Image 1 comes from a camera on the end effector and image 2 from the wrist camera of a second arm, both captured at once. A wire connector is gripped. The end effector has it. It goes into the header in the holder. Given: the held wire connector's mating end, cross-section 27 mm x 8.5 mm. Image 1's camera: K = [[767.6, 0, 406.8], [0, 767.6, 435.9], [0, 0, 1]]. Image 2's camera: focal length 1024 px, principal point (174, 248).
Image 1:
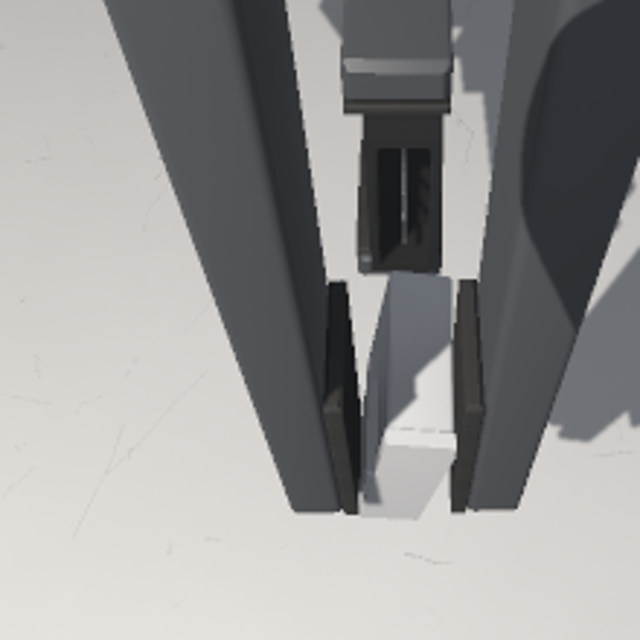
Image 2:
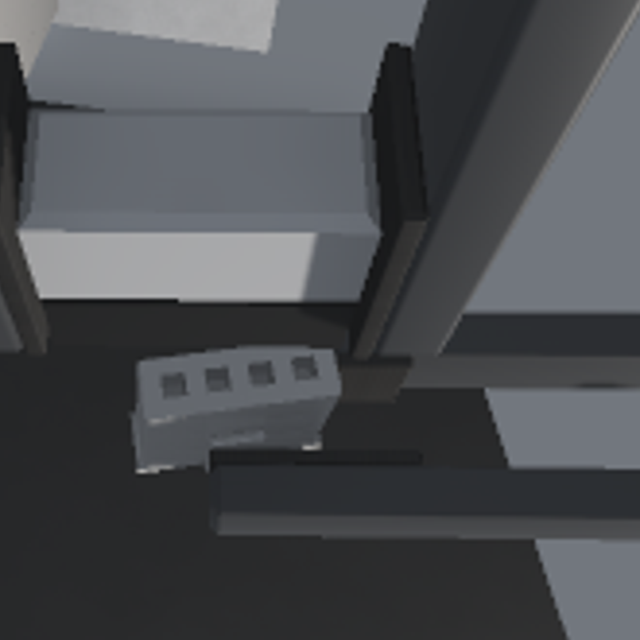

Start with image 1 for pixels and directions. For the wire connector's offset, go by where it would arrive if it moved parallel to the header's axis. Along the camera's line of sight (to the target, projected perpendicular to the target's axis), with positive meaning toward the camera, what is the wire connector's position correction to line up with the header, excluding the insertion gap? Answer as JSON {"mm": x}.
{"mm": -5.7}

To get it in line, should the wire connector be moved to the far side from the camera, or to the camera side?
To the far side from the camera, 5.7 mm.

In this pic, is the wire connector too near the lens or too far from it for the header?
Too near

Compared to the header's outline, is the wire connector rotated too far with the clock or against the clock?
with

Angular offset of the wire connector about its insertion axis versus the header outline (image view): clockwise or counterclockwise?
clockwise

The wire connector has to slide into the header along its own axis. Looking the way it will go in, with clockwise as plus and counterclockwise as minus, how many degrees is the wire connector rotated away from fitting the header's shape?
+10°

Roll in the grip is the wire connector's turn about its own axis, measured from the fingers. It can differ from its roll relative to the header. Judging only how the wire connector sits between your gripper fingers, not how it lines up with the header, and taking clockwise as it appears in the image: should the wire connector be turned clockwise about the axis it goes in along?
No

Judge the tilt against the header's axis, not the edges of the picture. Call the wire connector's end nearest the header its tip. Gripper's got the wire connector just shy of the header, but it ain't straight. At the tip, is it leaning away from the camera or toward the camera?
Toward

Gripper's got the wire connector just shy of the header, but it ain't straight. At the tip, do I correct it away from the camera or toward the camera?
Away

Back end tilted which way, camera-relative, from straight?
Away from the camera.
